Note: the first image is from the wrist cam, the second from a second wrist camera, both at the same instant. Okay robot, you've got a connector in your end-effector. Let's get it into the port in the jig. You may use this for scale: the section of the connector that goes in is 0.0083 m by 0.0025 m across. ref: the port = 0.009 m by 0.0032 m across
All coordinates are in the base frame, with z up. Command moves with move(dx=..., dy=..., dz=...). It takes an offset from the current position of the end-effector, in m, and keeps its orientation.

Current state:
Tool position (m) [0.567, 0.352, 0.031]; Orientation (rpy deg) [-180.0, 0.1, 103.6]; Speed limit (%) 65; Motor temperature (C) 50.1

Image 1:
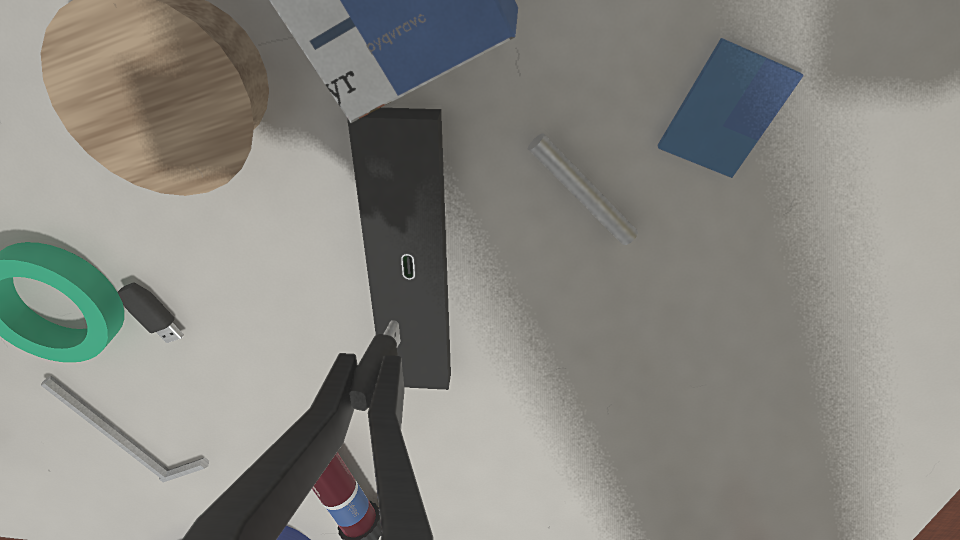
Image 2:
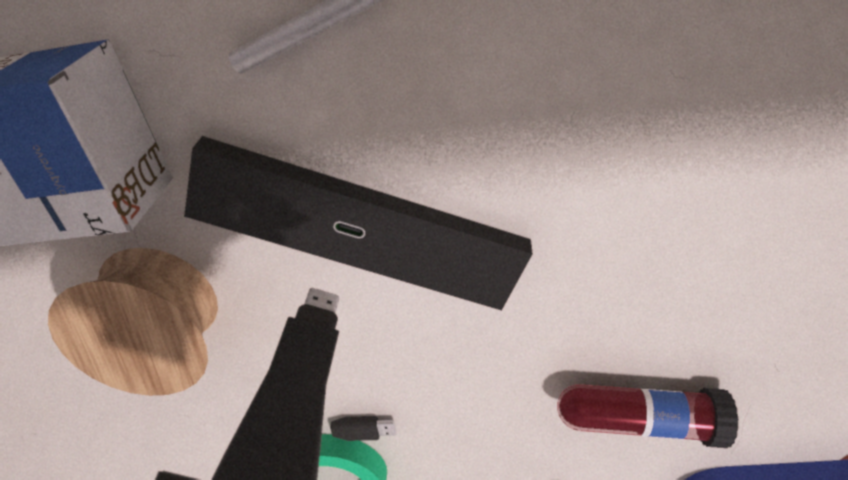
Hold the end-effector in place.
move(dx=0.000, dy=0.000, dz=0.000)

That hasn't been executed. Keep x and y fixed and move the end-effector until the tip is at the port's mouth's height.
move(dx=0.000, dy=0.000, dz=-0.033)

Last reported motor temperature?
50.1 C
